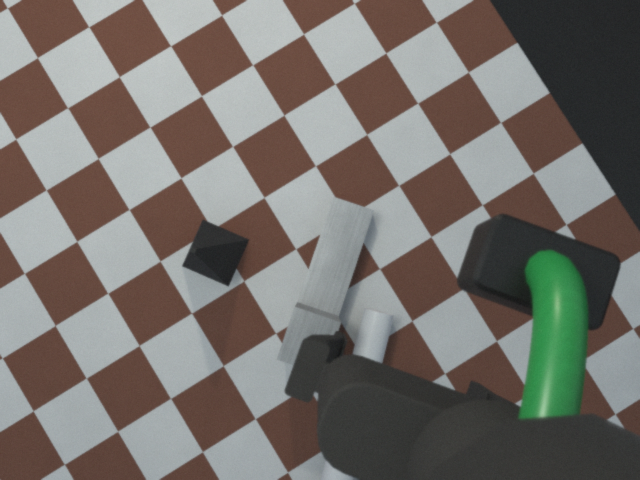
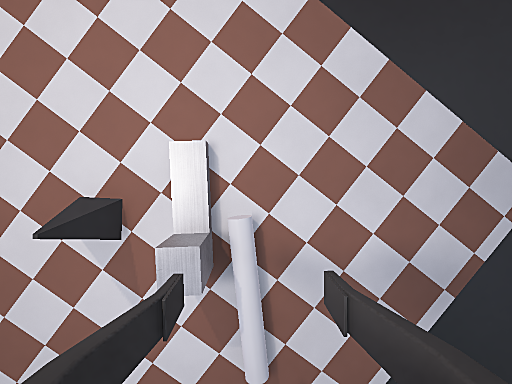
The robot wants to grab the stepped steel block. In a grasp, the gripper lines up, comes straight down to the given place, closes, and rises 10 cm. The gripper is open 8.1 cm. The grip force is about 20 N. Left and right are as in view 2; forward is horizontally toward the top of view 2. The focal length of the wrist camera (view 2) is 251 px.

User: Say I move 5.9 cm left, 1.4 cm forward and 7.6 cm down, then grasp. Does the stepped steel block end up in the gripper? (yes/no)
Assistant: yes

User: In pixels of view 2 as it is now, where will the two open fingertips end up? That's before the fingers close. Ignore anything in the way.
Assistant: (137, 235) and (231, 234)

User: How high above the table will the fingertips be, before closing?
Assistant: 4.0 cm

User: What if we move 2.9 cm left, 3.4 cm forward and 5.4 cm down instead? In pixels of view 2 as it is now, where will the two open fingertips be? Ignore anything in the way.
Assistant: (163, 216) and (267, 215)
